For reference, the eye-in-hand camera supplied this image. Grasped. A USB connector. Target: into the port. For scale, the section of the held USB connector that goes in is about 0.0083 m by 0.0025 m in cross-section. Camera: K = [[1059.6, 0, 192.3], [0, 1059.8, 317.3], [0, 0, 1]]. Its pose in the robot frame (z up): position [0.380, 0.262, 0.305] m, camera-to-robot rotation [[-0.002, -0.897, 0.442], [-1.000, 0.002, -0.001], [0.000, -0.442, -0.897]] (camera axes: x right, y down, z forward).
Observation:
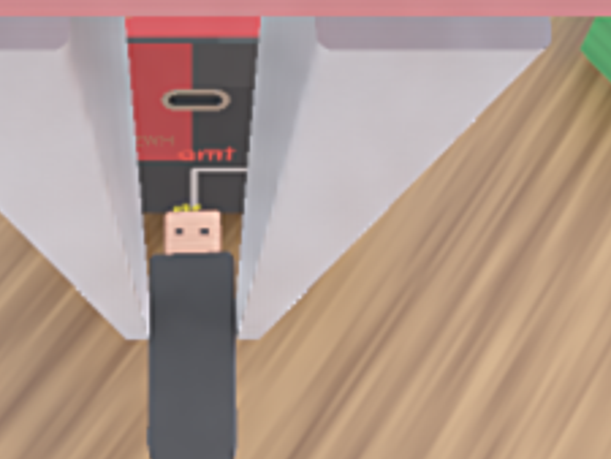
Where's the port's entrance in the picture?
(195, 100)
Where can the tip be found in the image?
(192, 213)
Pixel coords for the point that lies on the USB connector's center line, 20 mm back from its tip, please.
(192, 343)
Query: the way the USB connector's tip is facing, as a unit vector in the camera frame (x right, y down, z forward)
[0.00, -0.96, 0.29]
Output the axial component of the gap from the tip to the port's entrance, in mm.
26
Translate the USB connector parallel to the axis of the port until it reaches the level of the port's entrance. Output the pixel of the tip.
(192, 76)
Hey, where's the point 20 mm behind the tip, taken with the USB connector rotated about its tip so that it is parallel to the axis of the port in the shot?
(192, 335)
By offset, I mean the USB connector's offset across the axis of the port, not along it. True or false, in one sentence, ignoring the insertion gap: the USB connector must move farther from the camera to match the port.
True, it must move farther from the camera.
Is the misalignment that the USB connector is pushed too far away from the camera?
No
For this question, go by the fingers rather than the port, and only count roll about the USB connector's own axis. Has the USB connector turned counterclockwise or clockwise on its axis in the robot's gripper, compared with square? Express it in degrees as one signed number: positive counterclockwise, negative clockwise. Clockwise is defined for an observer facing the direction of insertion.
6
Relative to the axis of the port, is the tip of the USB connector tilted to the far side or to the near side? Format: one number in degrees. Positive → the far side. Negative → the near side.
-9
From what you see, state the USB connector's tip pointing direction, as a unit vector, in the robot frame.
[0.99, 0.00, 0.16]
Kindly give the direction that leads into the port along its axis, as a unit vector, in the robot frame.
[1.00, 0.00, 0.00]
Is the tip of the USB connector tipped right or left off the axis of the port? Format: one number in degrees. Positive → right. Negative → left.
0
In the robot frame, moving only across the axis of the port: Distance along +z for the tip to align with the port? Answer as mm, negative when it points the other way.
-6
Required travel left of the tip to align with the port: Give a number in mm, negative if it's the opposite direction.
-1
